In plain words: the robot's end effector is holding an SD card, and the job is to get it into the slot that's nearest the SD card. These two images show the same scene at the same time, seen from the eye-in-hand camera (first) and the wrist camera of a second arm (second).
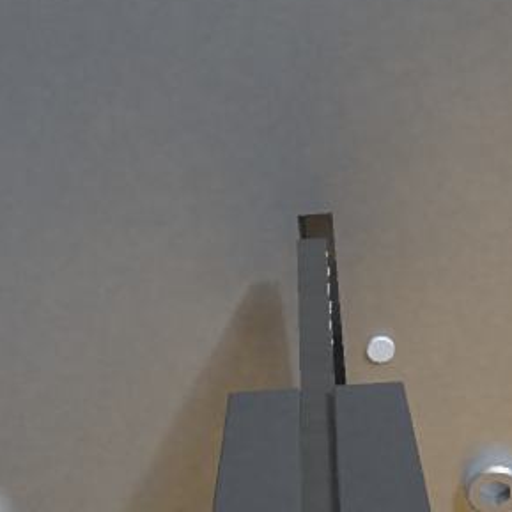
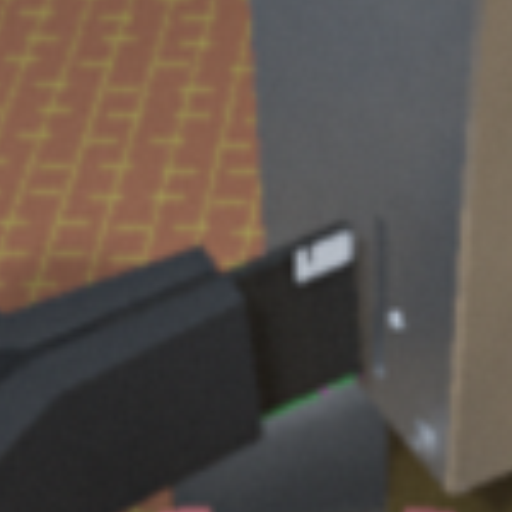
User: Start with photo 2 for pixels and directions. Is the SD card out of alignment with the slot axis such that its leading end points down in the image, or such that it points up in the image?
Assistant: Up
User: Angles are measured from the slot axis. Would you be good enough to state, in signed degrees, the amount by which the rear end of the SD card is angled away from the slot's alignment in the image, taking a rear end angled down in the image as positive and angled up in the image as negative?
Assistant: +3°
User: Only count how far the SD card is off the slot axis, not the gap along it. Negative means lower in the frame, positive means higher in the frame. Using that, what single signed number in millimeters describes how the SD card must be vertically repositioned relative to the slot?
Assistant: -1 mm
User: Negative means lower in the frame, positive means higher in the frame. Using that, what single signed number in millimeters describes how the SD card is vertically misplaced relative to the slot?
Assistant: +1 mm
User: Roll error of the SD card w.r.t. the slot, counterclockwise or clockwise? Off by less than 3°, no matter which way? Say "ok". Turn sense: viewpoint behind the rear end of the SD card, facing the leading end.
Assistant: ok
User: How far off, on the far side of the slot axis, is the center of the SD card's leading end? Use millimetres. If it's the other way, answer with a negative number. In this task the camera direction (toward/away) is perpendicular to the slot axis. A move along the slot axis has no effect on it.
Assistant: 0
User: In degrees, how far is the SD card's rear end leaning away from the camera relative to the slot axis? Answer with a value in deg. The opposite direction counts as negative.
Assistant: 2
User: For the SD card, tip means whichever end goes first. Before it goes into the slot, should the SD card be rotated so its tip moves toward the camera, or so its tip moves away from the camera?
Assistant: It should be rotated so its tip moves away from the camera.
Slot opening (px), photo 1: (326, 351)
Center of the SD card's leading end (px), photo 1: (319, 368)
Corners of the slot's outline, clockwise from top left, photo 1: (297, 215), (332, 212), (354, 480), (321, 482)
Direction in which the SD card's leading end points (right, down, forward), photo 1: [-0.06, -0.44, 0.90]
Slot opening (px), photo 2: (380, 301)
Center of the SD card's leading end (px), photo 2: (354, 301)
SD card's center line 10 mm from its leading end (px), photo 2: (283, 332)
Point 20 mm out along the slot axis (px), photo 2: (235, 355)
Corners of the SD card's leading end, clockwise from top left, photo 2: (345, 218), (354, 228), (363, 375), (355, 366)
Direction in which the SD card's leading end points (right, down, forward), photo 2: [0.87, -0.43, 0.23]
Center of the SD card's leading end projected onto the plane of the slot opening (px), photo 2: (378, 292)
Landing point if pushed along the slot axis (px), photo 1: (319, 340)
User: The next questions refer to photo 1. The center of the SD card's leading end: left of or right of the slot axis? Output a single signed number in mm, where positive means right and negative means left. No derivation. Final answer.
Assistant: -1
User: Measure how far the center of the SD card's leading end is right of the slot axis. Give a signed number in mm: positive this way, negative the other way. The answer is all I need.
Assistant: -1
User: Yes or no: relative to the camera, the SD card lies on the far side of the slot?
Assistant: No
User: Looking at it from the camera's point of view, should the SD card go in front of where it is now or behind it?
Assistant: behind
